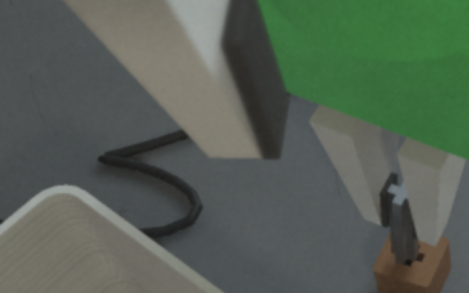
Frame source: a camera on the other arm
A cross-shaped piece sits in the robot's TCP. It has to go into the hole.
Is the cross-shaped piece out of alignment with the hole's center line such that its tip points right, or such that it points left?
Left

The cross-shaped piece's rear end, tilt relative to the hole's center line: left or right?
Right

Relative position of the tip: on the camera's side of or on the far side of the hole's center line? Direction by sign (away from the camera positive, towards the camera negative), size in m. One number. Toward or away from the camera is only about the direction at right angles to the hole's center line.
-0.0008

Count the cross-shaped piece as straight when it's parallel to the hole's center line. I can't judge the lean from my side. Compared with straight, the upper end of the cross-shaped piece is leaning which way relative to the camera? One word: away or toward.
toward

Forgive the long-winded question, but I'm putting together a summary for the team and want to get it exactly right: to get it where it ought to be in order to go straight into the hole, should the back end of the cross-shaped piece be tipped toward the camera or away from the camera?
Away
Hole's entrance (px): (411, 254)
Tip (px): (404, 253)
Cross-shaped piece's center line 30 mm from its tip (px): (402, 202)
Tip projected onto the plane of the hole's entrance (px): (405, 257)
